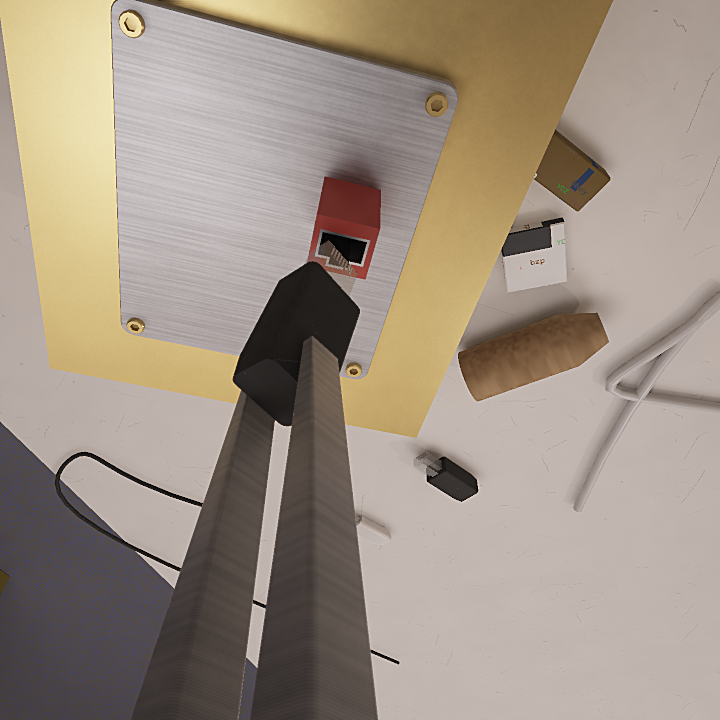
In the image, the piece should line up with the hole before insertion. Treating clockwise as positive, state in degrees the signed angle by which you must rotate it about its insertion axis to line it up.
-37°

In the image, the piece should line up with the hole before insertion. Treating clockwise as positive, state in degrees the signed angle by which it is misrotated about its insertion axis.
+37°

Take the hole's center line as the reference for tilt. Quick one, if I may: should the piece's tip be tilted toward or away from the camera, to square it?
Away

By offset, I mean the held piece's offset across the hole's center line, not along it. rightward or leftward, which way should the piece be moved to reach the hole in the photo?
rightward

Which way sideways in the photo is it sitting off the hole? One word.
left

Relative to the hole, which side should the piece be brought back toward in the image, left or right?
Right

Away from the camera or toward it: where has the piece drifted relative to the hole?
Away from it

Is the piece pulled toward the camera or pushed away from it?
pushed

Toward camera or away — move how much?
1 mm toward the camera.

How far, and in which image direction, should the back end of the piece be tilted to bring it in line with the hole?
9° to the right
